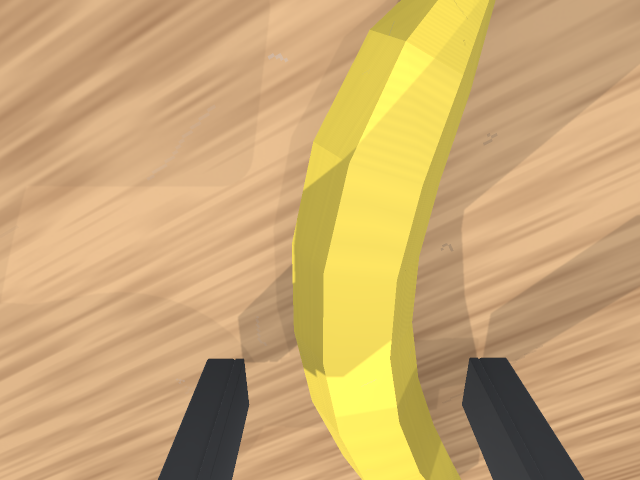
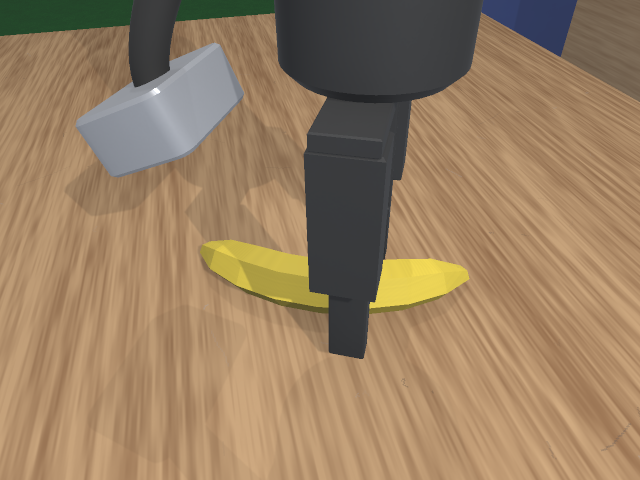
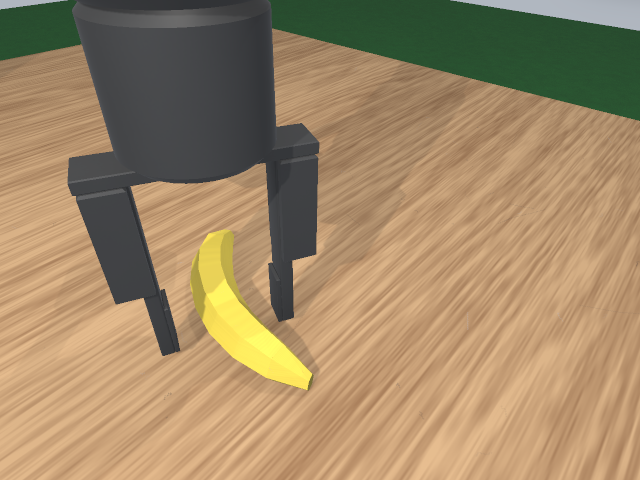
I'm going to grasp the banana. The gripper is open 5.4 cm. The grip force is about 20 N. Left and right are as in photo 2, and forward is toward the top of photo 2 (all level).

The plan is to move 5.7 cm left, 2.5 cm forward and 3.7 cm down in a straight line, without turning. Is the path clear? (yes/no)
no
